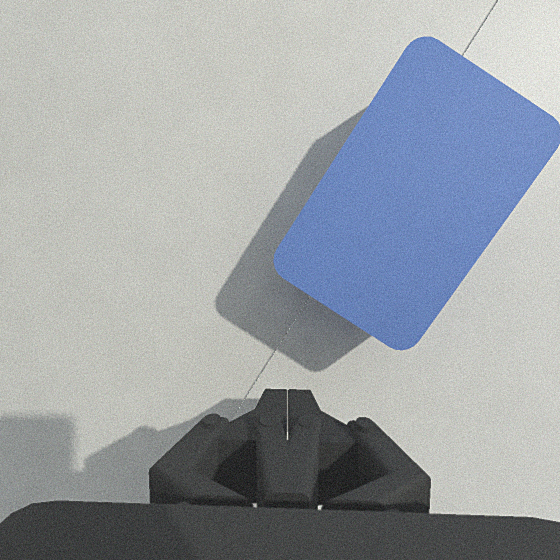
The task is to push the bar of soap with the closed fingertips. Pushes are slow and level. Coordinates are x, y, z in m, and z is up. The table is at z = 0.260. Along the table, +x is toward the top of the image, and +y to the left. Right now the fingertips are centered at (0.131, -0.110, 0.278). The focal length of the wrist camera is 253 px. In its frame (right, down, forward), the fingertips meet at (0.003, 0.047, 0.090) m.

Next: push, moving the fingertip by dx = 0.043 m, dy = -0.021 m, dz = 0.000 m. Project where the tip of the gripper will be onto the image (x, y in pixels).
(348, 291)

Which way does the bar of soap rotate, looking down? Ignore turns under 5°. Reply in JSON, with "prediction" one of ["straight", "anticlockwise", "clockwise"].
{"prediction": "straight"}
